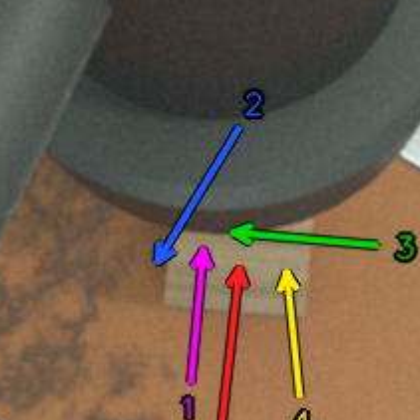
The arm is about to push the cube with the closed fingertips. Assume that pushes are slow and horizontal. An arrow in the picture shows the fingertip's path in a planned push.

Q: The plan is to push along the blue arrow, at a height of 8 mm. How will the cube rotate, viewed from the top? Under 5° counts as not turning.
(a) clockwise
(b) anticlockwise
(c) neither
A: b
